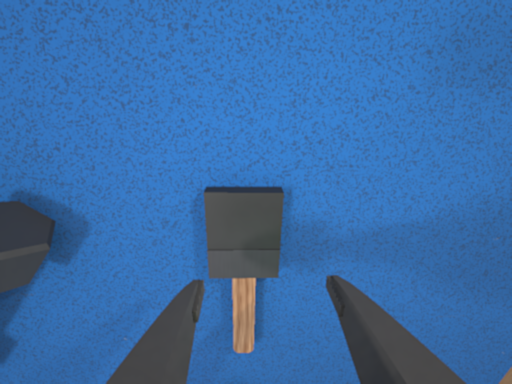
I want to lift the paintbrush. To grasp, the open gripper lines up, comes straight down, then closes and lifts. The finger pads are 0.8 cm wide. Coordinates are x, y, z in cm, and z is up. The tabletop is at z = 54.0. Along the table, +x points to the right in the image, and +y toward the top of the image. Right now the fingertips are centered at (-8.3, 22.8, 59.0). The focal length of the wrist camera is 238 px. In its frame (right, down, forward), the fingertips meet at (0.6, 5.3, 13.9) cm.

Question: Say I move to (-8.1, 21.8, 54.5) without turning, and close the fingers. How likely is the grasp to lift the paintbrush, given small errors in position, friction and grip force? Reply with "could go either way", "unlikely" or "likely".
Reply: unlikely

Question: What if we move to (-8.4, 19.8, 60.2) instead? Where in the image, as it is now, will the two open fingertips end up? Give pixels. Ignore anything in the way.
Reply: (202, 339) and (323, 334)
